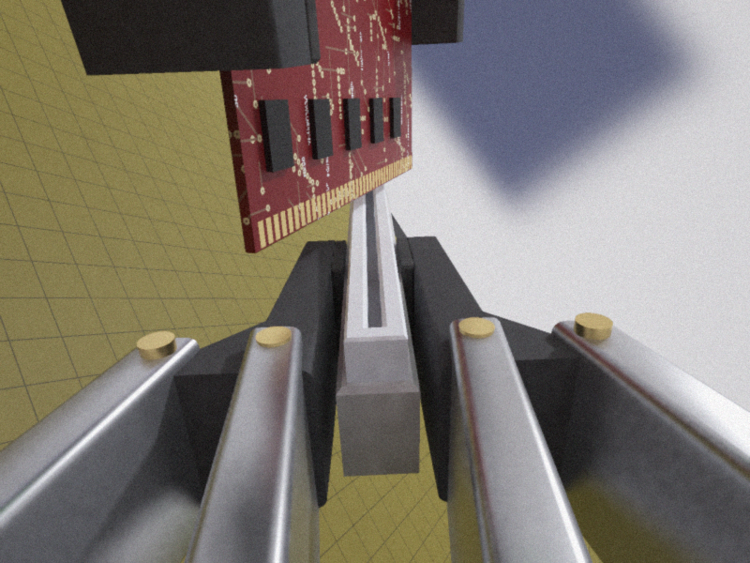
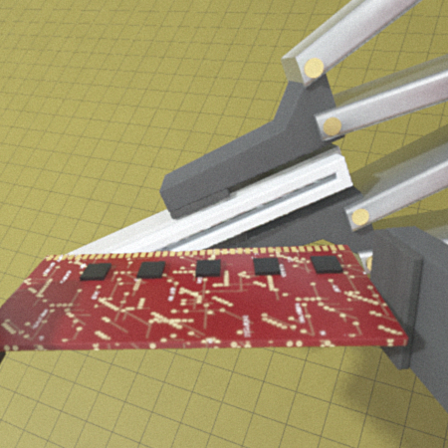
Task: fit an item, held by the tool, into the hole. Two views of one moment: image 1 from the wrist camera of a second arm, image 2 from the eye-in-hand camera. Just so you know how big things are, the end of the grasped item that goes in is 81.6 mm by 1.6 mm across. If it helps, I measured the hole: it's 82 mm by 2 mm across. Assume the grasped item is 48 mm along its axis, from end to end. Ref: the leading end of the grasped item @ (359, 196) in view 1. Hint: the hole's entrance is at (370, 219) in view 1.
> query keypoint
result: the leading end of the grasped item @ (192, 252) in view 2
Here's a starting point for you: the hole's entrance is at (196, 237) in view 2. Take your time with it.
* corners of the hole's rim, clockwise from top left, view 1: (364, 172), (371, 172), (382, 318), (367, 319)
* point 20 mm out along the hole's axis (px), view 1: (365, 119)
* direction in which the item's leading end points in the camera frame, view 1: [0.04, 0.93, 0.37]
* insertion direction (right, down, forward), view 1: [0.04, 0.88, 0.47]
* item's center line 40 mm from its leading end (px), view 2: (180, 324)
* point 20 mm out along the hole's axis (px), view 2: (200, 261)
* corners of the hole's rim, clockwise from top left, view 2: (69, 288), (331, 175), (333, 182), (72, 294)
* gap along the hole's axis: 4.4 mm
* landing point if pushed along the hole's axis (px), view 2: (191, 247)
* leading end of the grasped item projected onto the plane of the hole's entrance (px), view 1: (360, 216)
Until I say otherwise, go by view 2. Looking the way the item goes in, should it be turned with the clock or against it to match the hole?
Against it
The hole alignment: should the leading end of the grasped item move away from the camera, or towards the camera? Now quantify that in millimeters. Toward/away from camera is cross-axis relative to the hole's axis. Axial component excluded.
towards, 2.7 mm
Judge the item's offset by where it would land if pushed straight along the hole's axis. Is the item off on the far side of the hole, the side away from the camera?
Yes
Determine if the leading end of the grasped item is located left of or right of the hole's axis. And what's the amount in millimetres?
left, 1.8 mm
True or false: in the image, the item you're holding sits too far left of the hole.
True
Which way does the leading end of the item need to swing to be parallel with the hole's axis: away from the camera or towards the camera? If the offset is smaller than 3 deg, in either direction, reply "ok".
ok
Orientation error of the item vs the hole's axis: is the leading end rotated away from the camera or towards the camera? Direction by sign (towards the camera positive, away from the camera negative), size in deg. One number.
1
